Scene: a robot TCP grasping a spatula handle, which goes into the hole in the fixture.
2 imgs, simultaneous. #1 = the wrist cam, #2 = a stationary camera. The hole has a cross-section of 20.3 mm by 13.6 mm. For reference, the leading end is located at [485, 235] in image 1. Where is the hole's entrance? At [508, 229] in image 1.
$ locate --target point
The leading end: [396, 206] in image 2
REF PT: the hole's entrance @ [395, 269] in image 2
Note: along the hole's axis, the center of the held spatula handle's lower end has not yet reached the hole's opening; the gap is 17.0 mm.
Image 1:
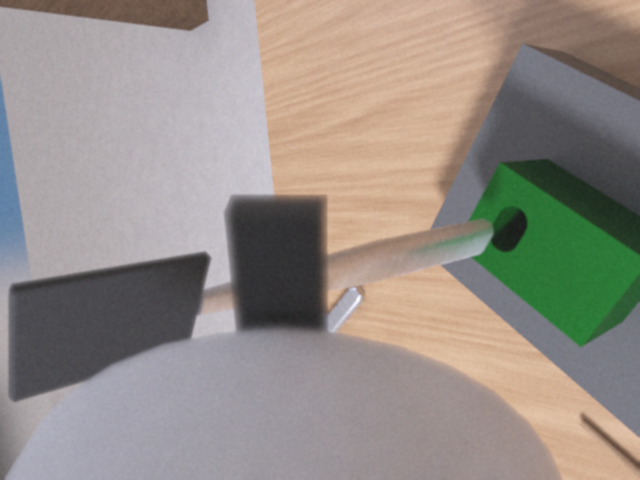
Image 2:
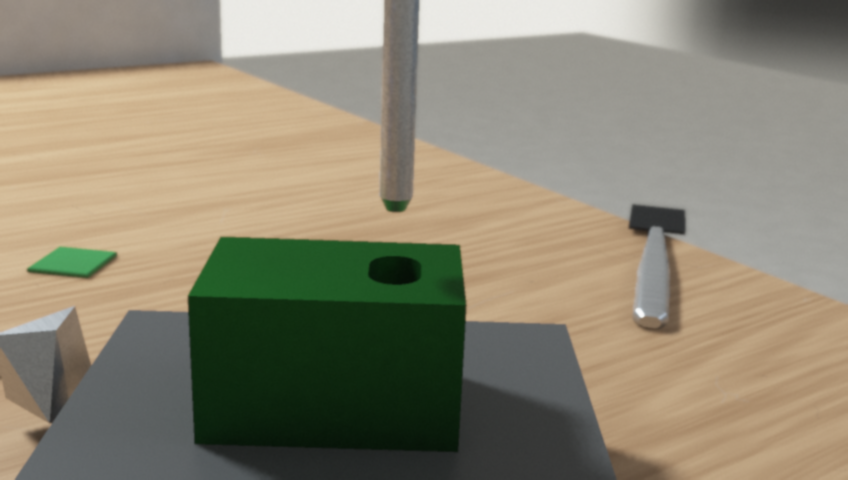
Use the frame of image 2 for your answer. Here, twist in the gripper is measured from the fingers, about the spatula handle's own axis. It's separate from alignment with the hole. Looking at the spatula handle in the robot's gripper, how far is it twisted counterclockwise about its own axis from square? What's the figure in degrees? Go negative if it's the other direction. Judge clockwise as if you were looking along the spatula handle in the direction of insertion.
-16
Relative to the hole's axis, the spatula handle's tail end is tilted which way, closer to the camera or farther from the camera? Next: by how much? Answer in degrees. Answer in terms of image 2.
0 degrees
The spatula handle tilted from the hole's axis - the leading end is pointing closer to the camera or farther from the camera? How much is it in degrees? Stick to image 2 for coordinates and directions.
0 degrees
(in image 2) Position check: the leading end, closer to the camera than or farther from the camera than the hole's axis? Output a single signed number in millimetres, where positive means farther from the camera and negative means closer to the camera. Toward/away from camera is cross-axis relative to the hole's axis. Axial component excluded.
0.2
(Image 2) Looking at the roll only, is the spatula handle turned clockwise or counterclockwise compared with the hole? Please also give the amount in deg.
0 degrees
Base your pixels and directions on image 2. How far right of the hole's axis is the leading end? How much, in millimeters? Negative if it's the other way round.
-0.2
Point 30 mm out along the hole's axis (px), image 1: [465, 239]
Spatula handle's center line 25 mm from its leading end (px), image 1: [446, 244]
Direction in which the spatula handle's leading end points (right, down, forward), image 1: [0.74, -0.14, 0.66]
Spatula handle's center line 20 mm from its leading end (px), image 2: [398, 129]
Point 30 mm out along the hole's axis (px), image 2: [398, 156]
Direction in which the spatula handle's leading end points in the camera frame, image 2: [-0.04, 0.94, 0.34]
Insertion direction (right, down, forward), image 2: [-0.04, 0.94, 0.34]
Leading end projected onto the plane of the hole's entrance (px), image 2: [394, 269]
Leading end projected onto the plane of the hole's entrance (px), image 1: [508, 230]
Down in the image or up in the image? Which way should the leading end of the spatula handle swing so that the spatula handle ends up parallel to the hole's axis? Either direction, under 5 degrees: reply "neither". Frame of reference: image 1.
neither
